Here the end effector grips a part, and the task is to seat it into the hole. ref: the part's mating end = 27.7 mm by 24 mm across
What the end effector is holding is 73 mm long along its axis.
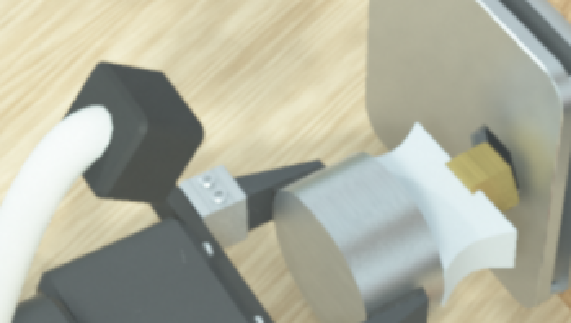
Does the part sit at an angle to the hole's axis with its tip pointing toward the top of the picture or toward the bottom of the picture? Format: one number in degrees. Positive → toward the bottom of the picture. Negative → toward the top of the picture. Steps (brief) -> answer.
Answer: Tip at (496, 176)
50 mm back along its center line: (377, 239)
If it were straight, that would be at (375, 235)
The difference has a component of 4.9 px toward the bottom of the picture
At about 3.0 px/mm, that's 4.9 / 3.0 = 1.6 mm
Its tail end leans asin(1.6 / 50) = 2° that way, so its tip points toward the top of the picture
So: -2

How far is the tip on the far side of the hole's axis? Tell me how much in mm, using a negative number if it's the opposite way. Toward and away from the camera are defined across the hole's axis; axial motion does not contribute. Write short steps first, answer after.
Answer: Tip at (496, 176), hole at (494, 163)
Gap along the axis ≈ 3.6 mm
Pushed straight in, it lands at (505, 172)
Its miss has a component of 5.7 px to the near side
Scale that way ≈ 1.22 px/mm
Offset = 5.7 / 1.22 = 4.7 mm
So: -4.7

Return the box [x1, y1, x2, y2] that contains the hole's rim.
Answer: [472, 127, 517, 198]

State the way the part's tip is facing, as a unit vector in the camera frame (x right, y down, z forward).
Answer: [0.82, -0.37, 0.43]

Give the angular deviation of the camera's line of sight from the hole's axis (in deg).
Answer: 65°

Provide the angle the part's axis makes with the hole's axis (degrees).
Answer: 2°
